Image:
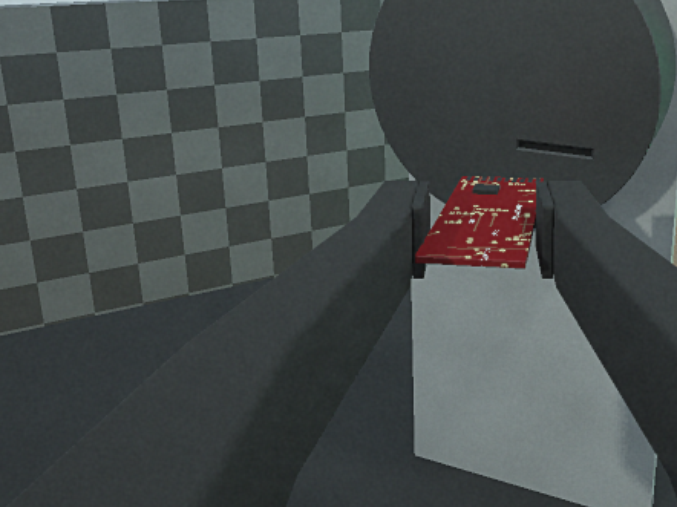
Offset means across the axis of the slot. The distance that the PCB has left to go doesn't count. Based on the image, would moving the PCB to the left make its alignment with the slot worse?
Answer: Yes
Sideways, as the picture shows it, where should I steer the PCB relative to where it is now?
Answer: Further right
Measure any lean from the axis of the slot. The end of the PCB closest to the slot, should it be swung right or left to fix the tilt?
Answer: It should be swung right.
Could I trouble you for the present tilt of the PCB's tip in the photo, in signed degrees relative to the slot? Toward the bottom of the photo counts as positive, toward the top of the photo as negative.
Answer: +4°
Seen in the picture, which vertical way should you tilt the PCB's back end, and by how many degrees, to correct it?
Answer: Down, 4°
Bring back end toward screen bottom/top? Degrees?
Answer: Toward screen bottom, 4°
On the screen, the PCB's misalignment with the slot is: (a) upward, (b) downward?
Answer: (b) downward
